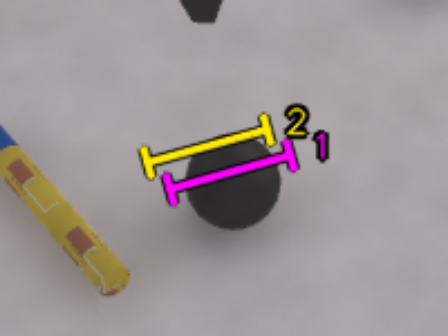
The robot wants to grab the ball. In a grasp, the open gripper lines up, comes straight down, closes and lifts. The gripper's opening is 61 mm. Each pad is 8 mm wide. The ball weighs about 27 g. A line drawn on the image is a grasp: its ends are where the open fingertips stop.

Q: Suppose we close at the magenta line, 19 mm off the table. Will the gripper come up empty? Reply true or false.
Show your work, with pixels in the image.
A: Open fingertips: [169, 189] and [290, 155]
Way in: clear.
The fingers overlap it by 24 mm from their tips.
Width at the pads: 42 mm
Once gripped, the pads press on it about 20° from head-on.
Weight: about 27 g
Center of mass: [232, 181], 9 mm horizontally from the middle of where it's gripped
The pads can hold that.
Answer: false
